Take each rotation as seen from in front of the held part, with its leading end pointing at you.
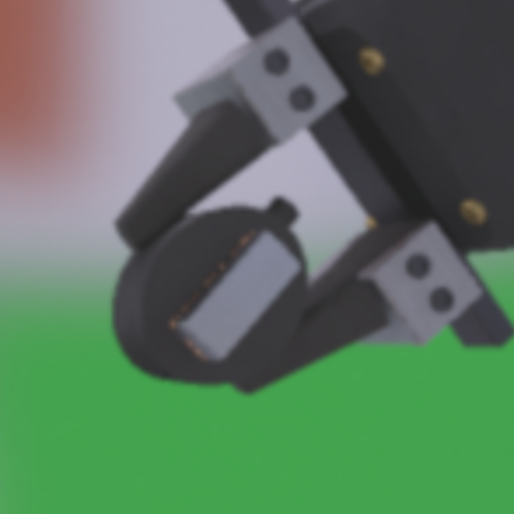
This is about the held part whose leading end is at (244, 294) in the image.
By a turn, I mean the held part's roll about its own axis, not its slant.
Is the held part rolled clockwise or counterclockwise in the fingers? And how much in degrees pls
counterclockwise, 9 deg
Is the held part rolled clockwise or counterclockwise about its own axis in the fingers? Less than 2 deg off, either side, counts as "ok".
counterclockwise
